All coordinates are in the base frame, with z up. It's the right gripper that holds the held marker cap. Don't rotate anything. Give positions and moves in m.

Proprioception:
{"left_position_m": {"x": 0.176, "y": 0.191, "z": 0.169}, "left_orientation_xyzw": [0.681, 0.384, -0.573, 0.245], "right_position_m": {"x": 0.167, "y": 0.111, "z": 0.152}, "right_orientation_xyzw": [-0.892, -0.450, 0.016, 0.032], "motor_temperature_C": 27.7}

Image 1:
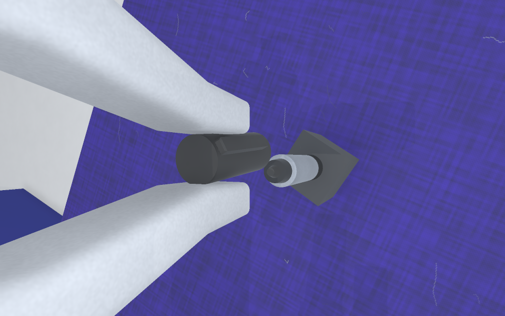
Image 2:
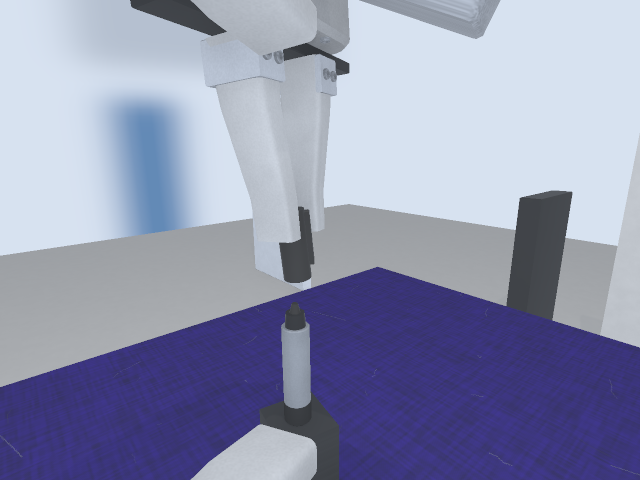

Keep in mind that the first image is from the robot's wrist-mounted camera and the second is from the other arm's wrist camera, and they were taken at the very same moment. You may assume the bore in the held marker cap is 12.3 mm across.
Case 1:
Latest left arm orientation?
[0.681, 0.384, -0.573, 0.245]
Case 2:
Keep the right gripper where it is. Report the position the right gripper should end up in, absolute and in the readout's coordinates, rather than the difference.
{"x": 0.167, "y": 0.111, "z": 0.152}
